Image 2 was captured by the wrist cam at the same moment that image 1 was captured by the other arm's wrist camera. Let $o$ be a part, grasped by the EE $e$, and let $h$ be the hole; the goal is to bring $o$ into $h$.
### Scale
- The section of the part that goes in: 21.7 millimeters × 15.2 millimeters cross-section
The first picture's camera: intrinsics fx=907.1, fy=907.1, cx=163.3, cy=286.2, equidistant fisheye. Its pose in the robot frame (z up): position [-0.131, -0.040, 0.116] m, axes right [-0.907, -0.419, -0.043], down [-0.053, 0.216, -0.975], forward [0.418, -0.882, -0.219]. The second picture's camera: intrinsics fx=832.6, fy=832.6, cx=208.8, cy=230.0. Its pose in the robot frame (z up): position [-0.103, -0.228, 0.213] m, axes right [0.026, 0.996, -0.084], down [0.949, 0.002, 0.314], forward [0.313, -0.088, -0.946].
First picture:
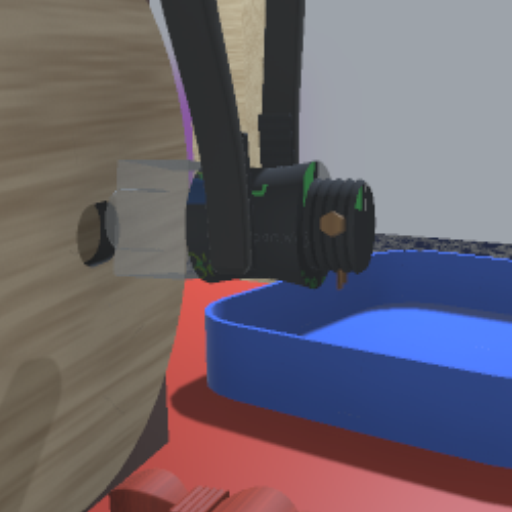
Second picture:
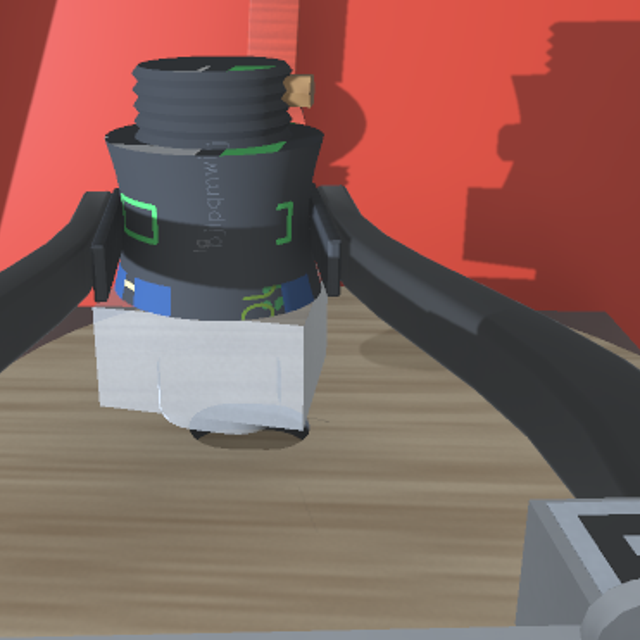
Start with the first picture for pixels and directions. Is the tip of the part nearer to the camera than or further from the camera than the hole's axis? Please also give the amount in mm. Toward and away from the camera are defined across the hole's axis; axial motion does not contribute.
Further, 4.4 mm
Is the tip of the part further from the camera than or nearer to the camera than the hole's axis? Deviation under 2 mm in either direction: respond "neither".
Further
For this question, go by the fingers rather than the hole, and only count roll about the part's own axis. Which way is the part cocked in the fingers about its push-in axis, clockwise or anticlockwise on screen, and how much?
clockwise, 15°
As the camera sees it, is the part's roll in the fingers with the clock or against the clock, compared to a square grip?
with the clock
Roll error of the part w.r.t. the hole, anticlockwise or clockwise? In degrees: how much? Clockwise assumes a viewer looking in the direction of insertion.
Clockwise, 10°
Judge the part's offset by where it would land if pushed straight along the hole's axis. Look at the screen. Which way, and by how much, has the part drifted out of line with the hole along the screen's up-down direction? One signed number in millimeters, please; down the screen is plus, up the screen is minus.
-3.7 mm
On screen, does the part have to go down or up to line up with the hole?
Down
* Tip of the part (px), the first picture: (124, 219)
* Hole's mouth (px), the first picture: (99, 233)
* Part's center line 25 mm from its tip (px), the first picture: (218, 221)
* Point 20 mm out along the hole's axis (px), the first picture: (172, 236)
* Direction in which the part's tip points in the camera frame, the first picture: [-0.91, -0.05, 0.42]
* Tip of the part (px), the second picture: (220, 410)
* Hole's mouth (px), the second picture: (249, 425)
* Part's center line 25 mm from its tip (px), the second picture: (216, 278)
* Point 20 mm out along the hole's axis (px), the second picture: (247, 325)
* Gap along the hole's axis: 4.8 mm
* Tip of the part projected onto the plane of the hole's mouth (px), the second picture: (220, 433)
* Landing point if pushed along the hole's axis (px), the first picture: (108, 219)
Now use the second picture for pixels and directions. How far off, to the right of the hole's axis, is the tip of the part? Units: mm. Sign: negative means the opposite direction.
-5.2
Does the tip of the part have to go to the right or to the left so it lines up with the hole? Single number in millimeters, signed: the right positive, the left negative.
5.2
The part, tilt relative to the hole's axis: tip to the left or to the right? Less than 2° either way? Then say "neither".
neither
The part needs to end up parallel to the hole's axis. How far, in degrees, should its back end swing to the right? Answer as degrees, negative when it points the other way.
0
